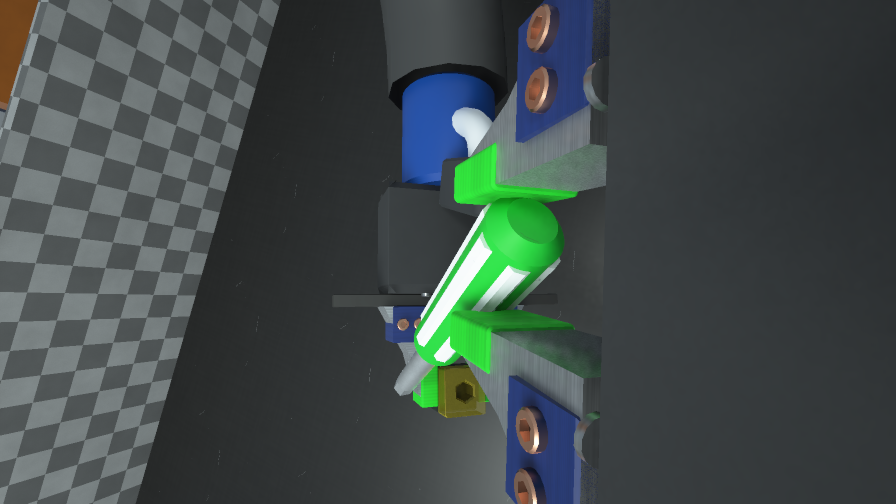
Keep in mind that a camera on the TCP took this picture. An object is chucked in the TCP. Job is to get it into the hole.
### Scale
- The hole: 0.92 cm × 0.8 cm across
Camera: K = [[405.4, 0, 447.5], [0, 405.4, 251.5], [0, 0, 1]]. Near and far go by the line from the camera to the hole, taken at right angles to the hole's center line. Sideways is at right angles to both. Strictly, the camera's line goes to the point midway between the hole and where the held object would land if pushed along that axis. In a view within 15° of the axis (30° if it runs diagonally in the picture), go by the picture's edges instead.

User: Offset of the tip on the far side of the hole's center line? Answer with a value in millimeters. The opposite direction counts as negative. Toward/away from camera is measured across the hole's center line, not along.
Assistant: -28.9
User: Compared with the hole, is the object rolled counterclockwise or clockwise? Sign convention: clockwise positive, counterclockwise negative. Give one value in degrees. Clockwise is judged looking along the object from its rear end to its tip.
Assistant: 24
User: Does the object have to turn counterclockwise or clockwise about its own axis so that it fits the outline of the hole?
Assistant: counterclockwise
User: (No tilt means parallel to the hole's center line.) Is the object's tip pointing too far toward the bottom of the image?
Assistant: Yes
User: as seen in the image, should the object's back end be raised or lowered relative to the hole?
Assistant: it should be lowered.
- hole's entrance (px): (465, 391)
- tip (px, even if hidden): (403, 386)
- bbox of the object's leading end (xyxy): [395, 378, 410, 394]
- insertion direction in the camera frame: [-0.32, 0.19, 0.93]
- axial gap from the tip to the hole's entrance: 2.4 mm
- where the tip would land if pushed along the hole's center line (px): (402, 385)
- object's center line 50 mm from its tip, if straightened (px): (436, 405)
